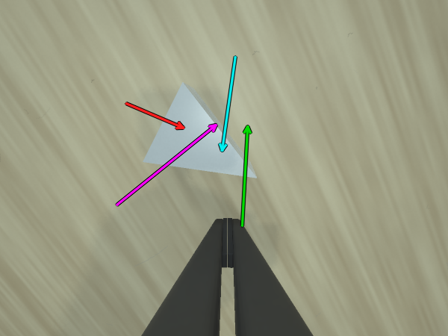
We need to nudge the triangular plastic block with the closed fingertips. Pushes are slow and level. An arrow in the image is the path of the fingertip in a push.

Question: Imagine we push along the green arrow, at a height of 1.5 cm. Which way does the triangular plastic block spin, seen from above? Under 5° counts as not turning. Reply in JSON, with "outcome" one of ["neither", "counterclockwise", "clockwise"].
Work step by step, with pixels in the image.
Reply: The push goes from [242, 225] to [247, 126].
In the image, it goes mostly up.
The center of mass is at [199, 137].
The push's line passes right of the center of mass.
Pushing up, right of the center of mass, turns it counterclockwise.
Answer: {"outcome": "counterclockwise"}
